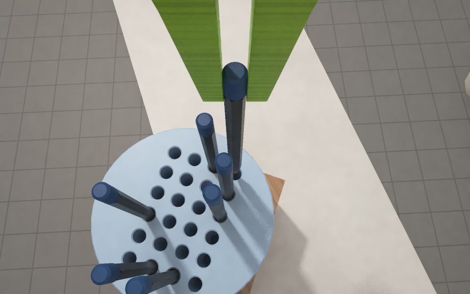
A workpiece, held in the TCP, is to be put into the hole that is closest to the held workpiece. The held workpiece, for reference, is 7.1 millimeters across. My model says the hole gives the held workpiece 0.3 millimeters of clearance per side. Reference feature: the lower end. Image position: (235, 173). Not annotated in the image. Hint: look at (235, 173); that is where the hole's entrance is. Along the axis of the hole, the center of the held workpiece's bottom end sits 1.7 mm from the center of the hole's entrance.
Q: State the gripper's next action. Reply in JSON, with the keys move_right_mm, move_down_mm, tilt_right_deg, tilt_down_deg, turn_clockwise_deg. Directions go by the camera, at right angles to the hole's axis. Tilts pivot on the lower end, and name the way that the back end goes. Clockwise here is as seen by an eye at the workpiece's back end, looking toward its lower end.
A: {"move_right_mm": 0.0, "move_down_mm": 0.0, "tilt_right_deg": 0, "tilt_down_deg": 0, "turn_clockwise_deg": 0}
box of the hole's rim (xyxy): [228, 167, 241, 179]
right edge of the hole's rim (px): (241, 173)
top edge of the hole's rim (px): (235, 167)
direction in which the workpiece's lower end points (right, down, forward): [0.00, 0.31, 0.95]
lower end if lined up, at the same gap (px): (235, 173)
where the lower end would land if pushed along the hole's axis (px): (235, 173)
